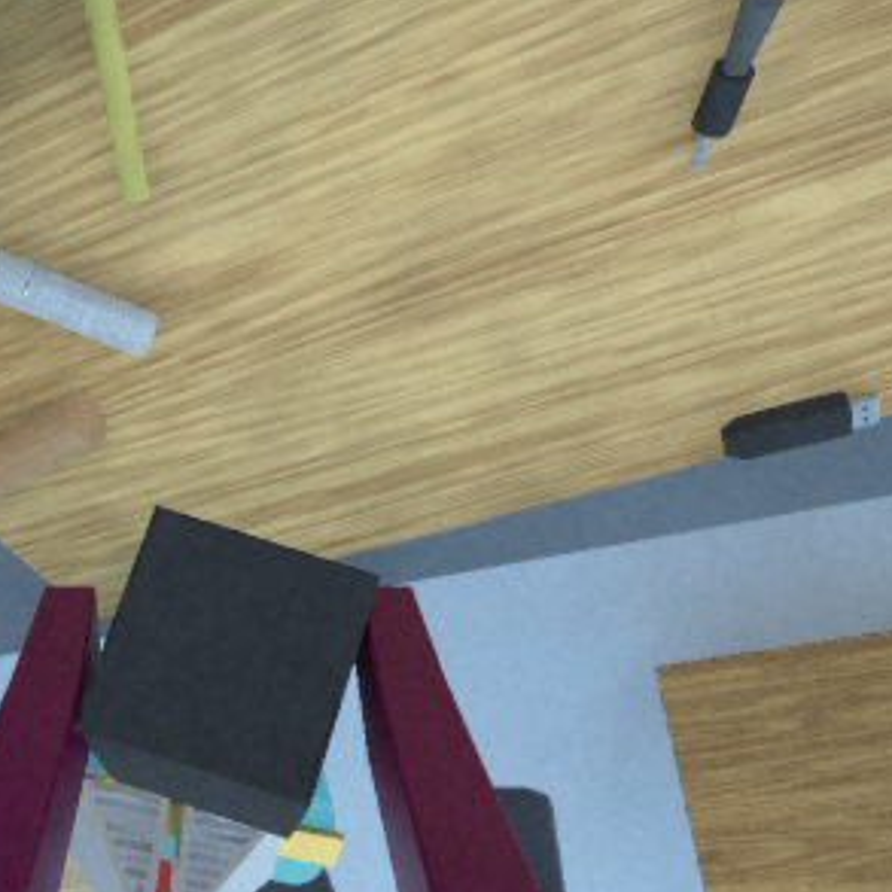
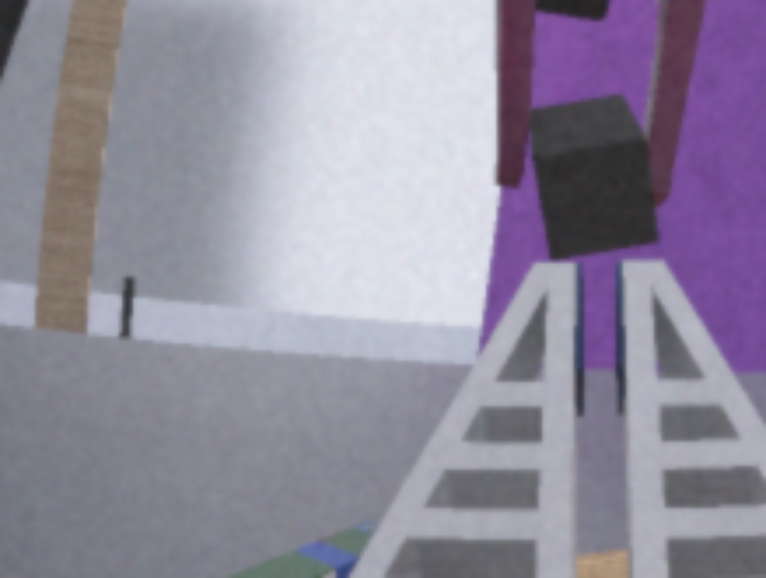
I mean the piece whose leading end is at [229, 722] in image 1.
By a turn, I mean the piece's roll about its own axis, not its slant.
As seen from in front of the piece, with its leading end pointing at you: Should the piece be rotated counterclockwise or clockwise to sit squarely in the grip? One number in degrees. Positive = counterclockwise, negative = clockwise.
-18

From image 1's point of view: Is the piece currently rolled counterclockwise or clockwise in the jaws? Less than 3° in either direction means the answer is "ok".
clockwise

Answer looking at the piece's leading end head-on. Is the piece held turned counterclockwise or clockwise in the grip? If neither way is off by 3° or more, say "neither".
counterclockwise

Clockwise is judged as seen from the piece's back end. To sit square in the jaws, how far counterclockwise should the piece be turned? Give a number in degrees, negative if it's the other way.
18
